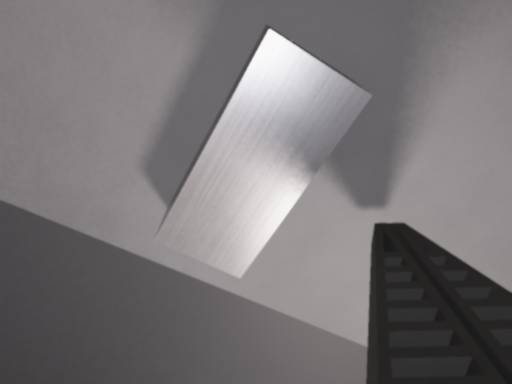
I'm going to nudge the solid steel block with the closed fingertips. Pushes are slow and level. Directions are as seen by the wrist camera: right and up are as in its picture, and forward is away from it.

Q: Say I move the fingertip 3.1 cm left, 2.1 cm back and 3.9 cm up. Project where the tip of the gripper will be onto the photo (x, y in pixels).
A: (308, 108)

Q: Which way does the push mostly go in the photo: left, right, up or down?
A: up

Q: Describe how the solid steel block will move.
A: It slides, and turns counterclockwise by about 25° (seen from above).

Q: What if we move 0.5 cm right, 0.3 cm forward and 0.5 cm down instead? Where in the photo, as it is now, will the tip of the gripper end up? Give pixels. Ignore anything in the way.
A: (398, 245)

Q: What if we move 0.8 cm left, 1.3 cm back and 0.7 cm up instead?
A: (377, 215)

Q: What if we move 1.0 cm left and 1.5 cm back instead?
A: (374, 239)

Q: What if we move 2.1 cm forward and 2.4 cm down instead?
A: (368, 285)

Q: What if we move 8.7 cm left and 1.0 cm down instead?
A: (137, 263)
